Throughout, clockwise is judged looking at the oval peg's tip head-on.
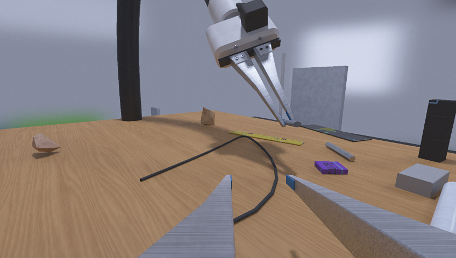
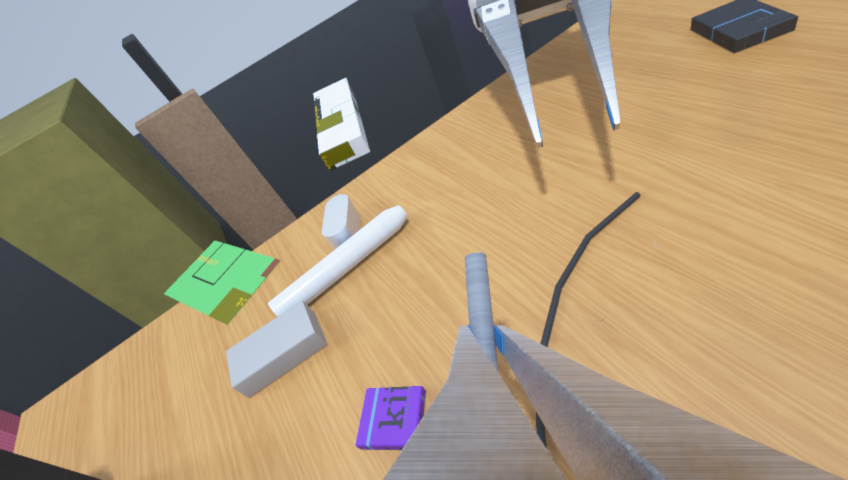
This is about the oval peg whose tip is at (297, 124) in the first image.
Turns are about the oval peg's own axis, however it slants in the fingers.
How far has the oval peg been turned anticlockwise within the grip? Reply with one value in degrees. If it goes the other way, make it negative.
-17
